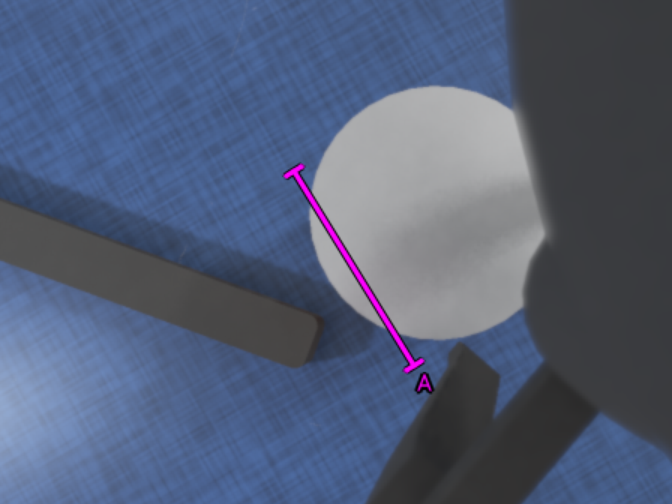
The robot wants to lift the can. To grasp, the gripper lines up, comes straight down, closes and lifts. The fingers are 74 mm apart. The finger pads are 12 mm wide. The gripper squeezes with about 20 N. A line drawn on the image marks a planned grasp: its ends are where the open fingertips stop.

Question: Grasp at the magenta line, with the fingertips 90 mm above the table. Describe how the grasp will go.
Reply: It slips out as the fingers close.
